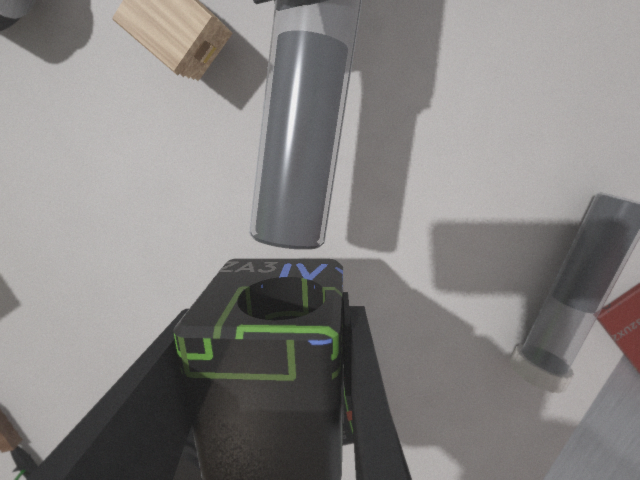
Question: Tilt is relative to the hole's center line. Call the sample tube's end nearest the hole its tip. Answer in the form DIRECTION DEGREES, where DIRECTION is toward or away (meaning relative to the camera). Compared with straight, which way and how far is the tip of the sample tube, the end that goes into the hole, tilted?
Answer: toward 8
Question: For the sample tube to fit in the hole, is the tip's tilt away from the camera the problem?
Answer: No
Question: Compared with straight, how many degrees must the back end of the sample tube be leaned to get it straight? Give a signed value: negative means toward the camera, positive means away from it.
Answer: -8°
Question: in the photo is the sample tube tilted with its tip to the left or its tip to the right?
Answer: left
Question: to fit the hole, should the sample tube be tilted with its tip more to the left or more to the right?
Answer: right
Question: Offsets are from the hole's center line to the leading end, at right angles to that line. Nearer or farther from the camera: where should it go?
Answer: nearer
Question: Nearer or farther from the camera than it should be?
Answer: farther
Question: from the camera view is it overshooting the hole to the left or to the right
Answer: to the right
